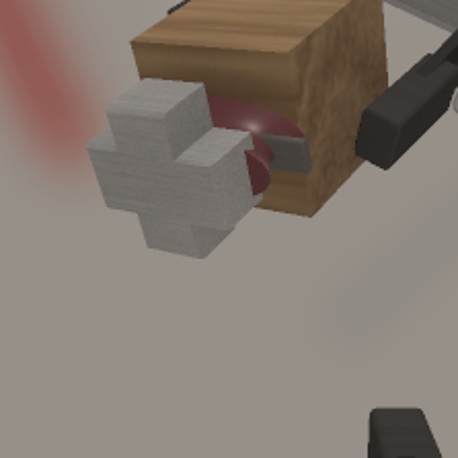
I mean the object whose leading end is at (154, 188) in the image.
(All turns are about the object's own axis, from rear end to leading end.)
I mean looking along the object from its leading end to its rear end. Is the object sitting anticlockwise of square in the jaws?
yes
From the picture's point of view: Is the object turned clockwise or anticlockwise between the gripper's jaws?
anticlockwise
